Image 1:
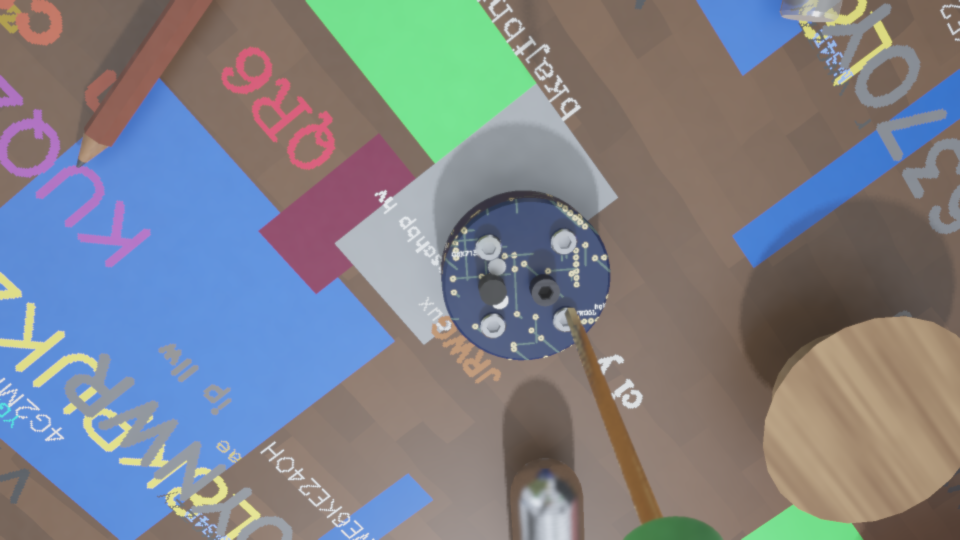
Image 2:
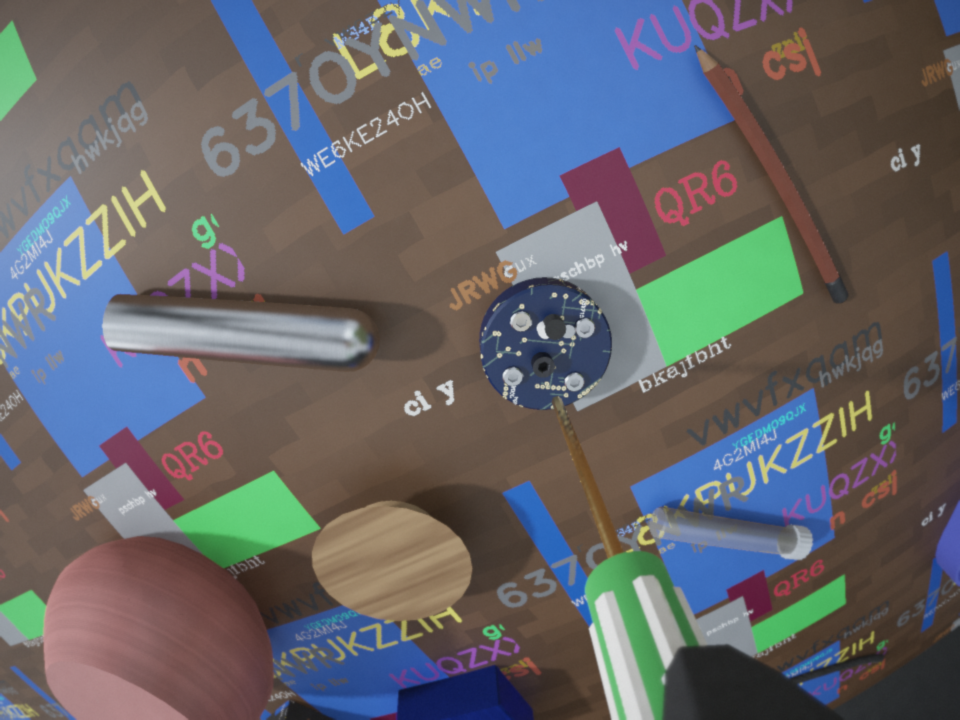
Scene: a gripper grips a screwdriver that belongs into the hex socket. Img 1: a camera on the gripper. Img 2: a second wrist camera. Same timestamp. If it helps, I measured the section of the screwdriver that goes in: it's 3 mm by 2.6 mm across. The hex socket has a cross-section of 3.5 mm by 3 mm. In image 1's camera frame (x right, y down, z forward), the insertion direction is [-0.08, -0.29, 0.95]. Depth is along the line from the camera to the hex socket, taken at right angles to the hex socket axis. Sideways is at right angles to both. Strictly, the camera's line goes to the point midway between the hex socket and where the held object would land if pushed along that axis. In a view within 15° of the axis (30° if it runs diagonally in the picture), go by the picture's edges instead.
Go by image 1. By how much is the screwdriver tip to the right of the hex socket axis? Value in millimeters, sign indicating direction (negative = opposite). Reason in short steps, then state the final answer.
Leading end at (570, 313), hex socket at (545, 292)
Gap along the axis ≈ 18.6 mm
Pushed straight in, it lands at (555, 287)
Its miss has a component of 10.8 px to the right
Scale that way ≈ 4.02 px/mm
Offset = 10.8 / 4.02 = 2.7 mm
Final answer: 2.7
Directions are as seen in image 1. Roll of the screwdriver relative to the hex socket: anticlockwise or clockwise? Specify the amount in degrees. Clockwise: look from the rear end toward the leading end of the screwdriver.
Clockwise, 3°
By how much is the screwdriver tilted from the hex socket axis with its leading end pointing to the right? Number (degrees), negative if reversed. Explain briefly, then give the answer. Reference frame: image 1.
Leading end at (570, 313)
50 mm back along its center line: (617, 433)
If it were straight, that would be at (636, 423)
The difference has a component of 21.3 px to the left
At about 6.43 px/mm, that's 21.3 / 6.43 = 3.3 mm
Its rear end leans asin(3.3 / 50) = 4° that way, so its leading end points to the right
Final answer: 4
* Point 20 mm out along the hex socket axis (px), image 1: (561, 321)
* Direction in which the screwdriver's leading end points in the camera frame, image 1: [-0.02, -0.32, 0.95]
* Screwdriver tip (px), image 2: (556, 400)
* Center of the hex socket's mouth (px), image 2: (543, 367)
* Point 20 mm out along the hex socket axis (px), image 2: (554, 394)
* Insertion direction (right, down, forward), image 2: [-0.05, -0.38, 0.93]
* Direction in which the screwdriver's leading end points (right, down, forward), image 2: [-0.02, -0.32, 0.95]
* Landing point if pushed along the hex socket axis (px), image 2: (546, 374)
